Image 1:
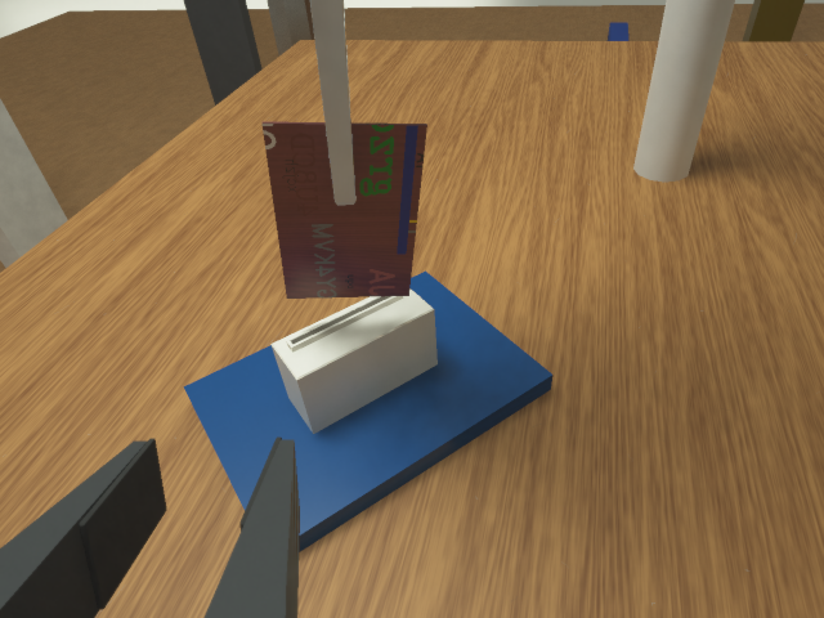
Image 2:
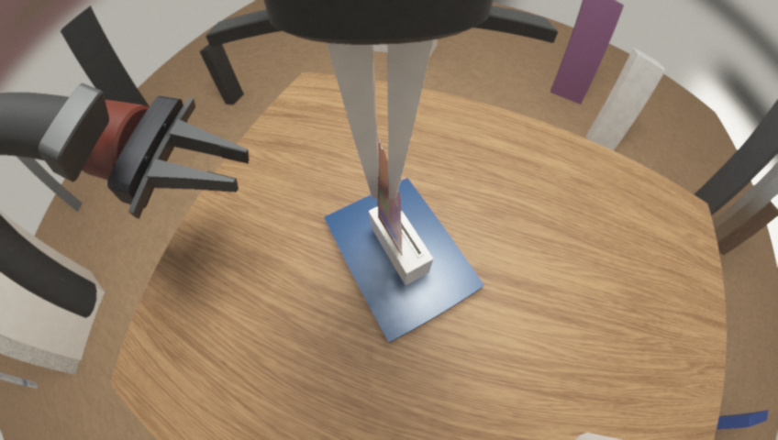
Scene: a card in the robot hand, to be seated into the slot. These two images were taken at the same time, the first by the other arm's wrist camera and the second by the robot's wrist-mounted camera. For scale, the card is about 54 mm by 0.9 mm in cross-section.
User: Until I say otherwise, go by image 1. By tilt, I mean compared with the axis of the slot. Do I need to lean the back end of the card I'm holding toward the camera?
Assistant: No.

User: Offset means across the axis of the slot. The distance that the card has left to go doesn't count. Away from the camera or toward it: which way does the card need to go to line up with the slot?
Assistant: away

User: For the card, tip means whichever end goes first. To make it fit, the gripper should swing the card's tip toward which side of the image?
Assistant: Right

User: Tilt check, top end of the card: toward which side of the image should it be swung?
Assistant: Left

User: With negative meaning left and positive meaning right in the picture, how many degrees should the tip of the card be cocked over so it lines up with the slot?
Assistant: 6.4°

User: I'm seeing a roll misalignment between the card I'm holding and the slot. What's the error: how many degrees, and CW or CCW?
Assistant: 28.6° CW

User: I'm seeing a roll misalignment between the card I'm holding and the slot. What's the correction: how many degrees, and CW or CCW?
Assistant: 28.6° CCW

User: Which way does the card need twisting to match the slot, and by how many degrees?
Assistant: Counterclockwise, 28.6°

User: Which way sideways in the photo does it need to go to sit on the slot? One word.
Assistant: left

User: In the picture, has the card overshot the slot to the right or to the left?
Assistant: It has overshot to the right.

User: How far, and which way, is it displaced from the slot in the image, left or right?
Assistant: 3 mm right
